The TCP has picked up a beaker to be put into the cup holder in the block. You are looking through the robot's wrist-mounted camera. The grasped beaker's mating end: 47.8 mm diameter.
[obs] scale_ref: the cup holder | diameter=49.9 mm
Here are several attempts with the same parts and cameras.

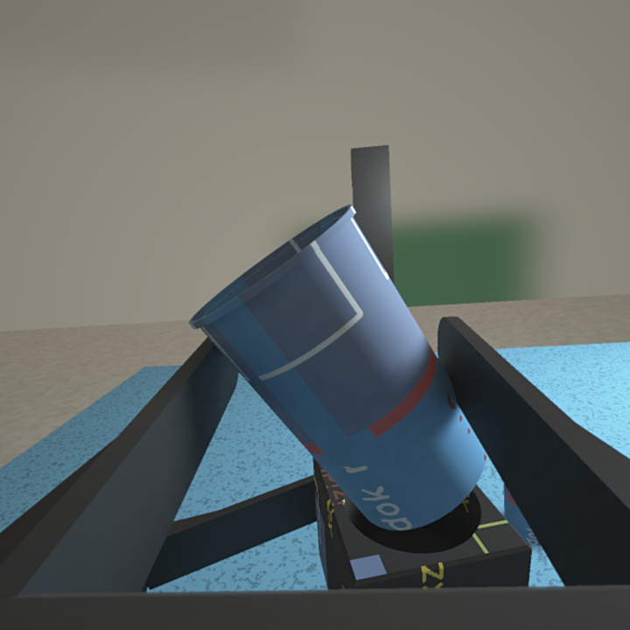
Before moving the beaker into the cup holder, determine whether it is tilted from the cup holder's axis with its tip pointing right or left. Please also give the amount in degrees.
right, 30°

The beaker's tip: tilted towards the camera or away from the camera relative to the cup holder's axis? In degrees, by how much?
away, 9°

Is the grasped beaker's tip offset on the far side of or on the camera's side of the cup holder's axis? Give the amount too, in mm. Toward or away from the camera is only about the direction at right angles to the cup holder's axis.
camera's side, 10.7 mm

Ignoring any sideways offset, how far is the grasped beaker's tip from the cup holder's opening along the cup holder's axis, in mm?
22.2 mm

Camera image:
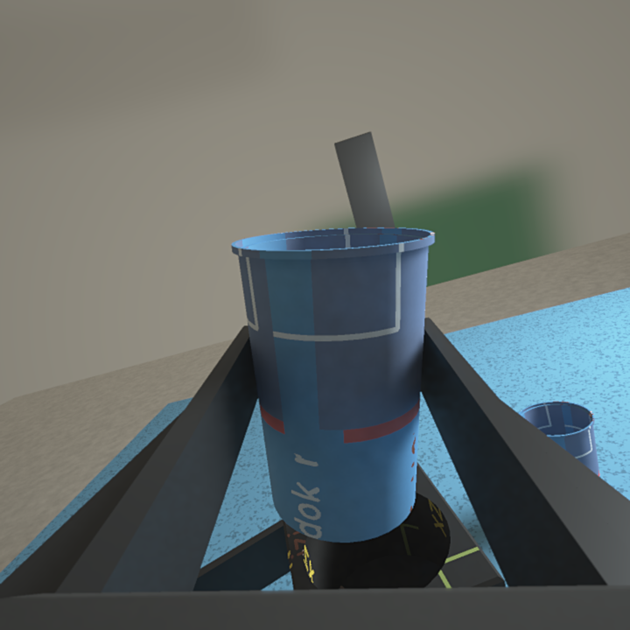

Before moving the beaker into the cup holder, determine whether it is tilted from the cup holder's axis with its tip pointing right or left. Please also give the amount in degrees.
left, 12°

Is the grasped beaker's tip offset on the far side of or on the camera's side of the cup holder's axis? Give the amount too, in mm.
far side, 5.5 mm

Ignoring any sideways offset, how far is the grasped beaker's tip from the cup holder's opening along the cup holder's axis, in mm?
18.4 mm

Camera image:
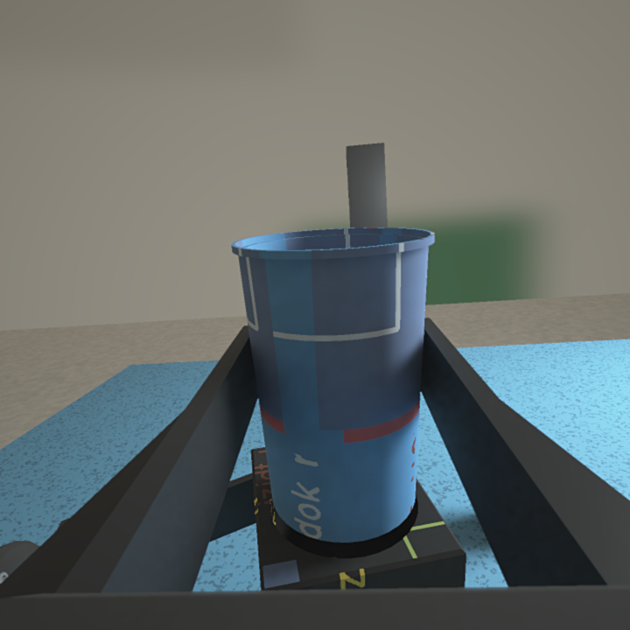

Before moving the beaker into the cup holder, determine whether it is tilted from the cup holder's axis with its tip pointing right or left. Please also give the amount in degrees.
0°

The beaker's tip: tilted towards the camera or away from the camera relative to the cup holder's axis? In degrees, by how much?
0°

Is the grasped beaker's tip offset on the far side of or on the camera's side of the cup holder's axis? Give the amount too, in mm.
0.0 mm

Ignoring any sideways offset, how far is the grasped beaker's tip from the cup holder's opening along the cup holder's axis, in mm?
4.7 mm

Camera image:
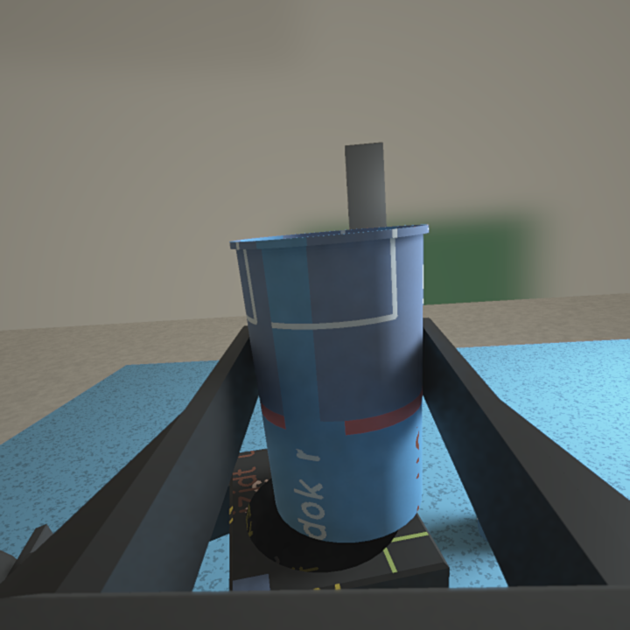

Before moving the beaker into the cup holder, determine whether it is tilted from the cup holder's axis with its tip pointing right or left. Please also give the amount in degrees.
right, 2°

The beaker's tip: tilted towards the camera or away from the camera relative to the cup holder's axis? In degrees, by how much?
towards, 4°

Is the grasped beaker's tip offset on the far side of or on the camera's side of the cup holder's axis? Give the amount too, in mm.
far side, 4.0 mm

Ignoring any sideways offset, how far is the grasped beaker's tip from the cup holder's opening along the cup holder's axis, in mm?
3.1 mm

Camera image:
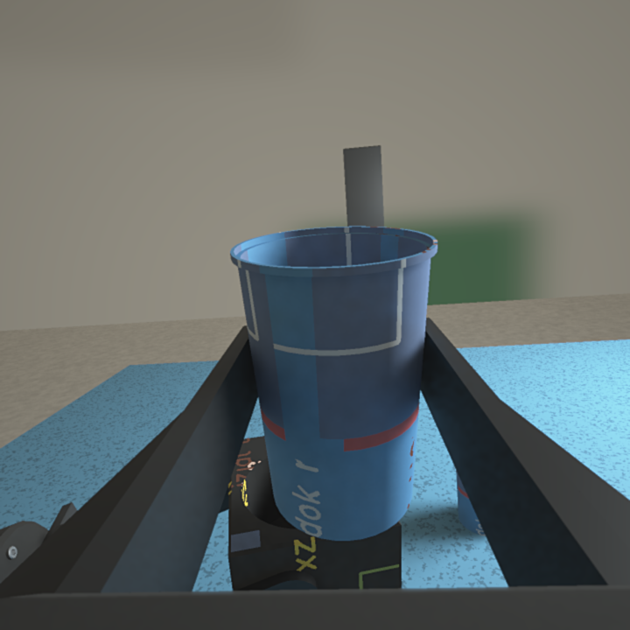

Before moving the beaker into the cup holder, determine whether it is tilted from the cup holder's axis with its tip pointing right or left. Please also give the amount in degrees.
0°

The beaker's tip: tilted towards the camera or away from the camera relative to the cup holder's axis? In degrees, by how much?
away, 5°

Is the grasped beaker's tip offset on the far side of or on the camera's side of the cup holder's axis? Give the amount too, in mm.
camera's side, 19.2 mm

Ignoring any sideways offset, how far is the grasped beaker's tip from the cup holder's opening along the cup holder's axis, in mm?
13.0 mm

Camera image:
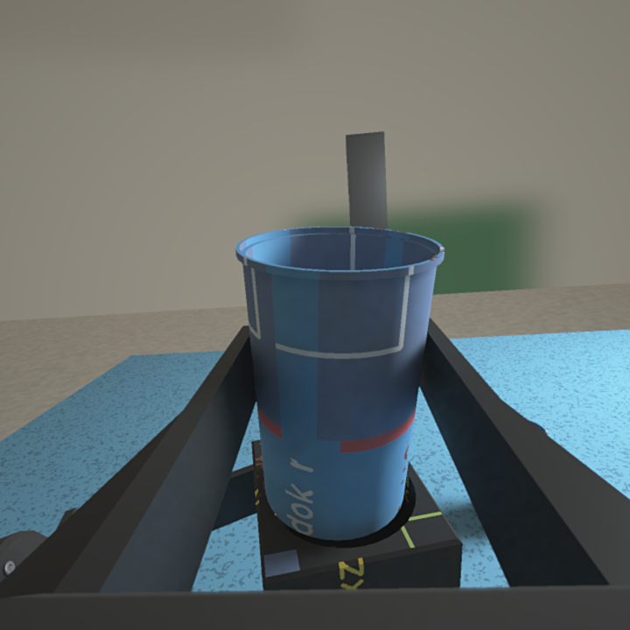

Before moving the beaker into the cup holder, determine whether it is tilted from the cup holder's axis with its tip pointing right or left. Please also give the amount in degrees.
left, 3°

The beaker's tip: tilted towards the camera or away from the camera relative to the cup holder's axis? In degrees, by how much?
away, 4°

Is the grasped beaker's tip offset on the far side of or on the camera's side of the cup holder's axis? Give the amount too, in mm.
far side, 1.3 mm

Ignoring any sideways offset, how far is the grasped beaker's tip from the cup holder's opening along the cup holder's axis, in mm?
2.4 mm

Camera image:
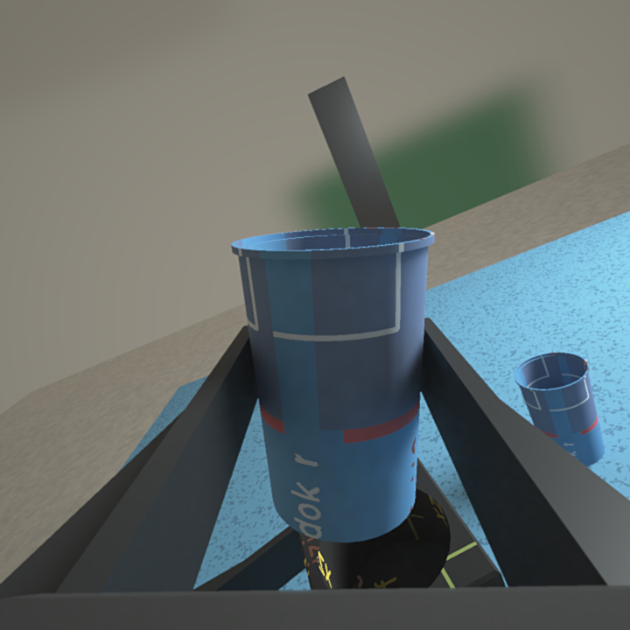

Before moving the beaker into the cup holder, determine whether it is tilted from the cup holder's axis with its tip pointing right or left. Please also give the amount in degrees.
left, 20°

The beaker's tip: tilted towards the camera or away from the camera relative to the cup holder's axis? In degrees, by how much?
towards, 2°

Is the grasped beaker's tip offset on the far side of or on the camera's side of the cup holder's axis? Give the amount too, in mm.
camera's side, 0.4 mm

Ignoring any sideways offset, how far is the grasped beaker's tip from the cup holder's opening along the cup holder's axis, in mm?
29.5 mm

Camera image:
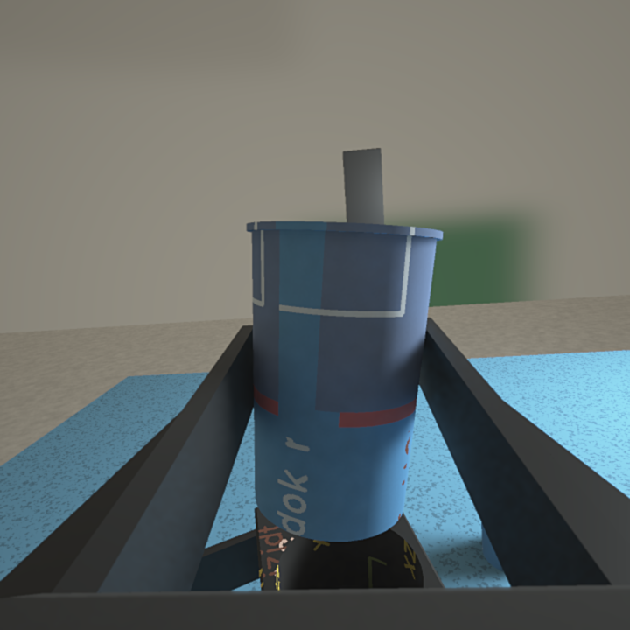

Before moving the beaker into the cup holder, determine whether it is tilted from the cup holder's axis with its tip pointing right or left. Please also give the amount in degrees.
left, 6°

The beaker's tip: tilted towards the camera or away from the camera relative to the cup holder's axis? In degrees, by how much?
towards, 8°

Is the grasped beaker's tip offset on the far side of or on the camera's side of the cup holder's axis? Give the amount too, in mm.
far side, 0.6 mm

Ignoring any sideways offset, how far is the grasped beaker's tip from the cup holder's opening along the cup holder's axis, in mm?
31.0 mm
